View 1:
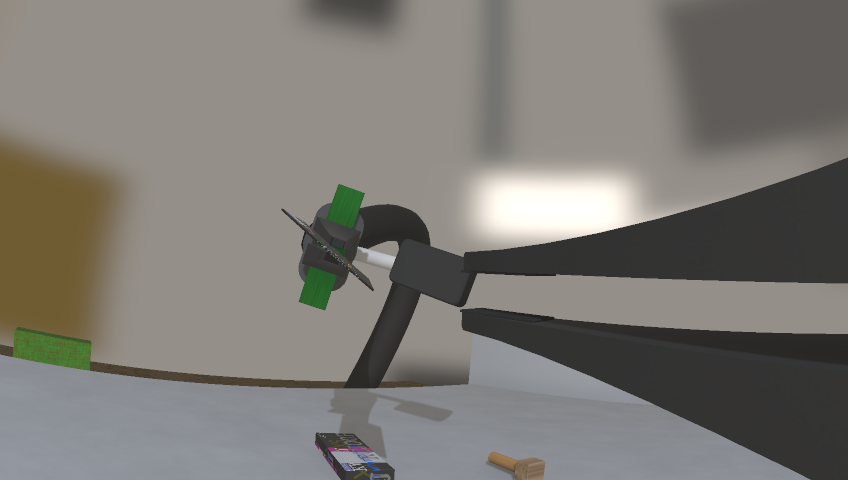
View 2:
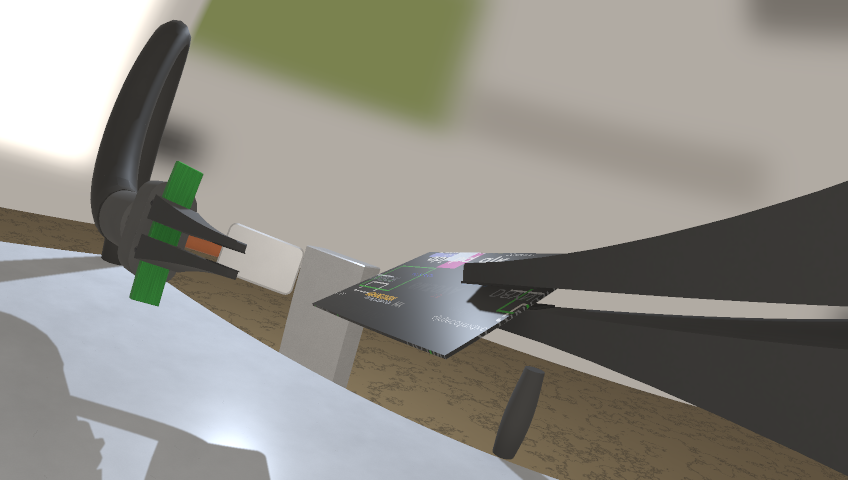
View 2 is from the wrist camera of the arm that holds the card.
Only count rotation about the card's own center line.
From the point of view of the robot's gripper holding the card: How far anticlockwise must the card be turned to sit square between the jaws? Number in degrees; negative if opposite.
-22

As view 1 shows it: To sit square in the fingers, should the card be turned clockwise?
No

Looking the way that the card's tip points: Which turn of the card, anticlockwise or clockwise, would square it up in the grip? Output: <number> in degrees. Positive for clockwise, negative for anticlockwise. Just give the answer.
22
